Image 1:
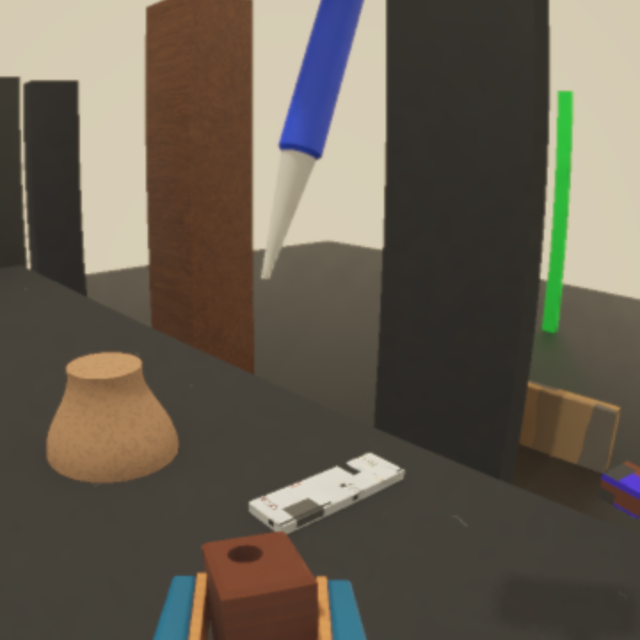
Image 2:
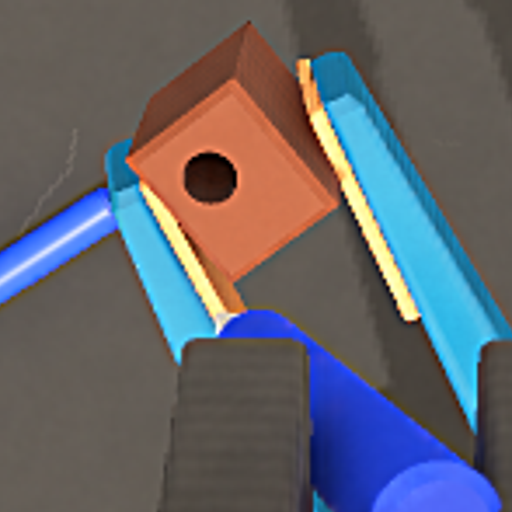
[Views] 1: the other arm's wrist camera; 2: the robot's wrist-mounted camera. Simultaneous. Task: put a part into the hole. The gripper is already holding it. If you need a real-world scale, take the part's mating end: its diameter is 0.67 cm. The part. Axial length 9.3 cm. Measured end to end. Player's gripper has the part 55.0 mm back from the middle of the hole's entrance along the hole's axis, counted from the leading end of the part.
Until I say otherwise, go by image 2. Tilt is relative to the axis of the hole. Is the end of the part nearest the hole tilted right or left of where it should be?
left
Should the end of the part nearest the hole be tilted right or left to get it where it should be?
right
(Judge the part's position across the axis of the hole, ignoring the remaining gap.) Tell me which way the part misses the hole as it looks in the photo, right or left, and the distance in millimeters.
Right, 5.0 millimeters
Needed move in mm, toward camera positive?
-4.5 mm
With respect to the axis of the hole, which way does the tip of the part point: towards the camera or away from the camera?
away
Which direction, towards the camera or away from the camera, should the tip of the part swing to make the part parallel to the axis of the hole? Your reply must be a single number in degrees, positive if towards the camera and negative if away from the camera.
17.2
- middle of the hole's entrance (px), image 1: [245, 553]
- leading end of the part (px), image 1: [264, 278]
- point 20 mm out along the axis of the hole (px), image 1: [238, 464]
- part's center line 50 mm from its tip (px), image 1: [333, 31]
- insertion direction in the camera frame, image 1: [0.04, 0.99, 0.13]
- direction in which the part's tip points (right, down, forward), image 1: [-0.26, 0.97, -0.02]
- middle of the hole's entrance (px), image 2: [209, 178]
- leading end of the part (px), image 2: [220, 318]
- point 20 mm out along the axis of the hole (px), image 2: [195, 231]
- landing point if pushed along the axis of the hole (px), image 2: [254, 155]
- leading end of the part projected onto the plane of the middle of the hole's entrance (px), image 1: [278, 551]
